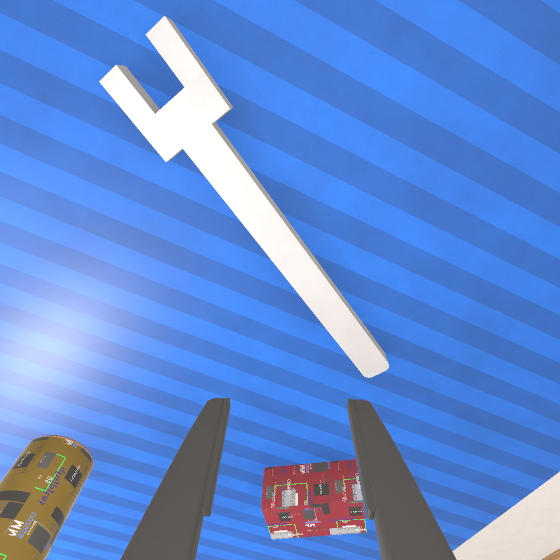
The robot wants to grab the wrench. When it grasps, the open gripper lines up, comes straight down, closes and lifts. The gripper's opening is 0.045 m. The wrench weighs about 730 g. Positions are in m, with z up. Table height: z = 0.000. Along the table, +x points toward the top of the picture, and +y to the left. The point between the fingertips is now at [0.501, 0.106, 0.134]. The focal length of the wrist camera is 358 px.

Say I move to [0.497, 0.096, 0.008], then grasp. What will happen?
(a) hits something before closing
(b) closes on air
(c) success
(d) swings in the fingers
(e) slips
d

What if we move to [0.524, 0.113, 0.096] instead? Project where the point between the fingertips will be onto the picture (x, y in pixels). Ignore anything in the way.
[272, 300]

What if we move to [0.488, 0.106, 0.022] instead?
[288, 288]
